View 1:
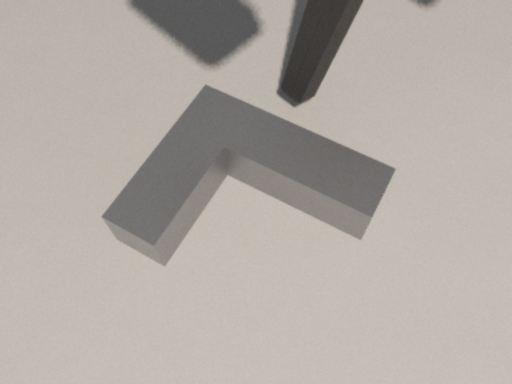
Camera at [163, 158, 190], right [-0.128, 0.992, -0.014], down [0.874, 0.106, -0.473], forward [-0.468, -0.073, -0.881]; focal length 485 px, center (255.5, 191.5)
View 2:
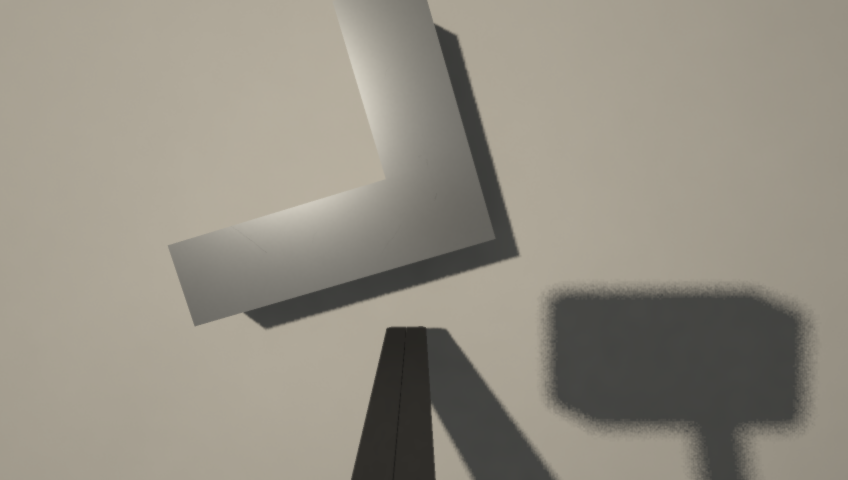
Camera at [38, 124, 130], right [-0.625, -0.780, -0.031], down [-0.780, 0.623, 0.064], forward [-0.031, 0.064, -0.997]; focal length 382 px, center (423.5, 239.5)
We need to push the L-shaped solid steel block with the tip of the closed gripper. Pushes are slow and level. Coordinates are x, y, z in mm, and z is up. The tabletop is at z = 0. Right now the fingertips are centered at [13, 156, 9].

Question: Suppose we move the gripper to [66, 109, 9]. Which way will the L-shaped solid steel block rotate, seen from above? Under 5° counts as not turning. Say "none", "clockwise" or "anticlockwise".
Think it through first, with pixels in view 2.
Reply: The push goes from [407, 337] to [419, 115].
In view 2, it goes mostly up.
The center of mass is at [362, 187].
The push's line passes right of the center of mass.
Pushing up, right of the center of mass, turns it counterclockwise.
Answer: anticlockwise
